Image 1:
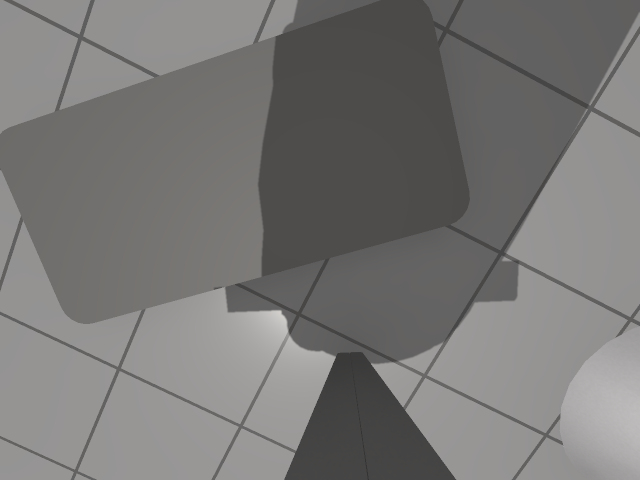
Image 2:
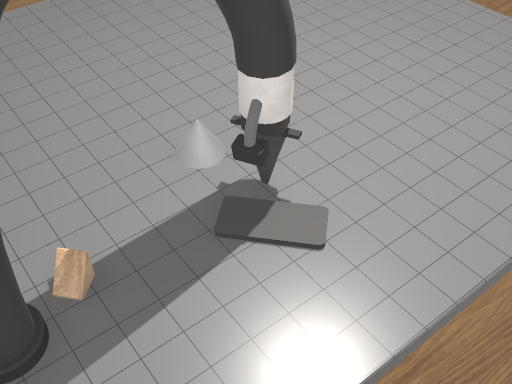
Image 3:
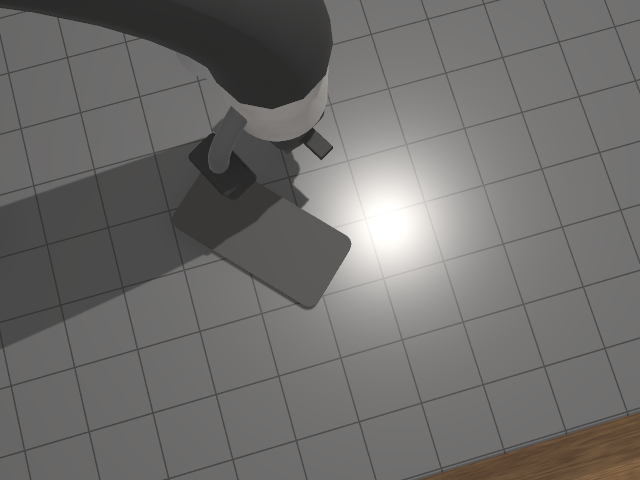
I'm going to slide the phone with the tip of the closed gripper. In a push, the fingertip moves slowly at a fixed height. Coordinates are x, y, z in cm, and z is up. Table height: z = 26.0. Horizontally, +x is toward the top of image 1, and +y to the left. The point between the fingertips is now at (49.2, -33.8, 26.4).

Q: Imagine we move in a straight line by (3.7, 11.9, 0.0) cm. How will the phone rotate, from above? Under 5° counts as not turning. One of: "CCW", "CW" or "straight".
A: CW

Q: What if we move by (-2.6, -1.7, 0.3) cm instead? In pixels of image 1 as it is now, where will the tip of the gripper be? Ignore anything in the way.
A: (396, 429)

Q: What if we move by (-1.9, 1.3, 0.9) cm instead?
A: (313, 423)
